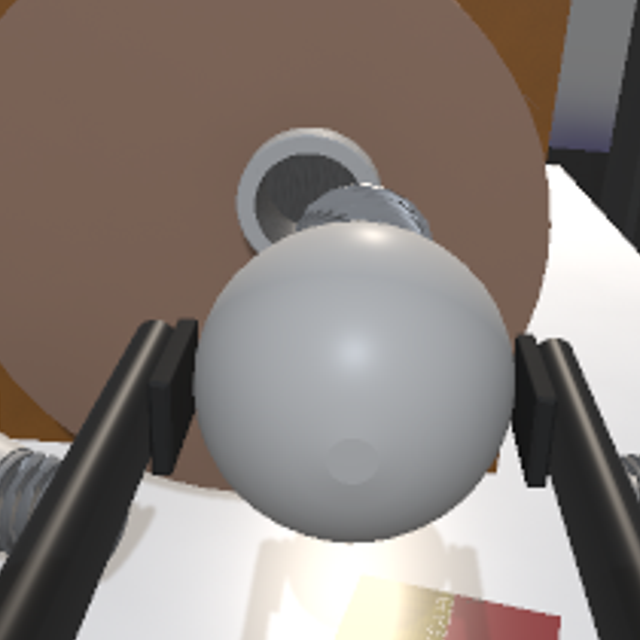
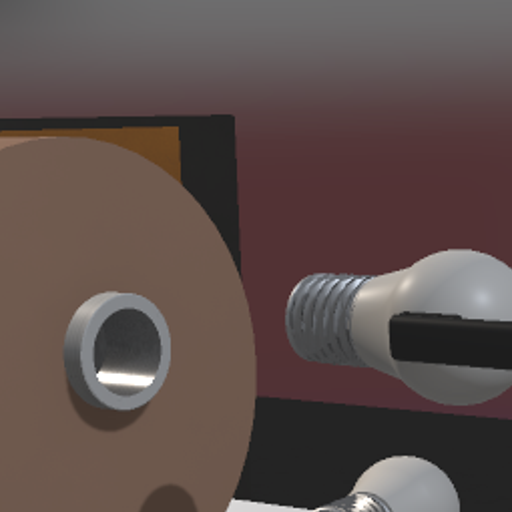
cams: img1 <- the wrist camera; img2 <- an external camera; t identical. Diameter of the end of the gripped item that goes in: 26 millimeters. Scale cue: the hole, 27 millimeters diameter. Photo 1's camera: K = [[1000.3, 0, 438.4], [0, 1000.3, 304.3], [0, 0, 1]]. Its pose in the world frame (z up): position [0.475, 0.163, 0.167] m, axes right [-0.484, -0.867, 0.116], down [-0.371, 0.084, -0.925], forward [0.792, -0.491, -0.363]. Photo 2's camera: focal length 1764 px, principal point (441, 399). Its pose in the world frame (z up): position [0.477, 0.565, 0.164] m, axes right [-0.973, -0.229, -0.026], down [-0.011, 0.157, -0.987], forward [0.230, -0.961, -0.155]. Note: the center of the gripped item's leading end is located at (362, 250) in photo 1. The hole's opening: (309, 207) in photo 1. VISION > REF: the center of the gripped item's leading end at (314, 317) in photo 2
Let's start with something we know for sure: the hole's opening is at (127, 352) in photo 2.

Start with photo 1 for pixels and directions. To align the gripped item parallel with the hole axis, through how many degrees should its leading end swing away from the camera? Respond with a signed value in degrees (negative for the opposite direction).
0
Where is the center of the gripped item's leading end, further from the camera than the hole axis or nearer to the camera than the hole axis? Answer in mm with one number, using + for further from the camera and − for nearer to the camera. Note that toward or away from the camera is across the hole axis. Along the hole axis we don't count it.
-13.3
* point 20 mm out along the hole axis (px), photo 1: (304, 232)
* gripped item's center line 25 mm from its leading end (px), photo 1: (360, 301)
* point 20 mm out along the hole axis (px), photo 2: (172, 356)
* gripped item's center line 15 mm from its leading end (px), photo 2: (353, 320)
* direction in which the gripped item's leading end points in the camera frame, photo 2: [-0.77, -0.08, 0.63]
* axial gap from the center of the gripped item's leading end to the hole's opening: 66.3 mm
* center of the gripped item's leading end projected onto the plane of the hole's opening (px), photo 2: (157, 307)
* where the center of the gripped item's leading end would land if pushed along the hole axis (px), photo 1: (366, 162)
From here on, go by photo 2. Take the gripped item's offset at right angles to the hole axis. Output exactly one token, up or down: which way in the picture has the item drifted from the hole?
up
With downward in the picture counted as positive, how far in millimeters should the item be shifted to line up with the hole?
+14.5 mm
